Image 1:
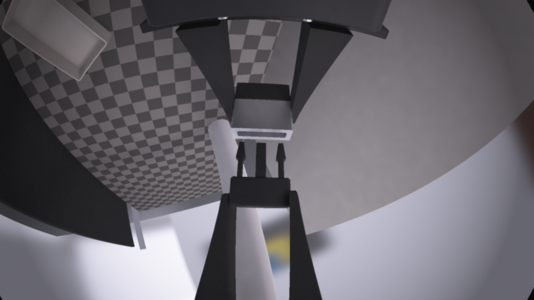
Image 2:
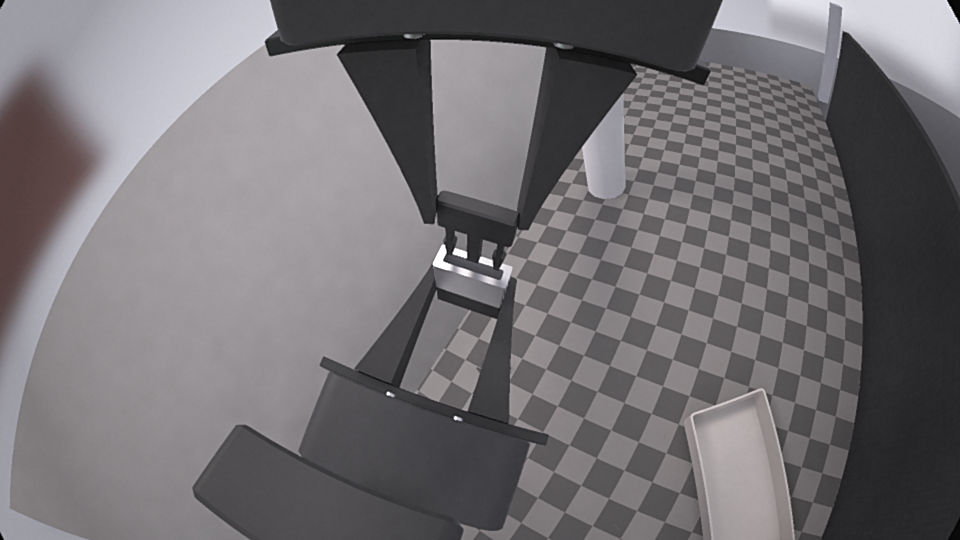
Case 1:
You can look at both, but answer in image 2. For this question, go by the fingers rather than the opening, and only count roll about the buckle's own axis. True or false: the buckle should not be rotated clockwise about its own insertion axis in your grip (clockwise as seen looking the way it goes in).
True
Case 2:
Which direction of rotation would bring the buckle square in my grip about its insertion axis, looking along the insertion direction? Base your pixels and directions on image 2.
Counterclockwise
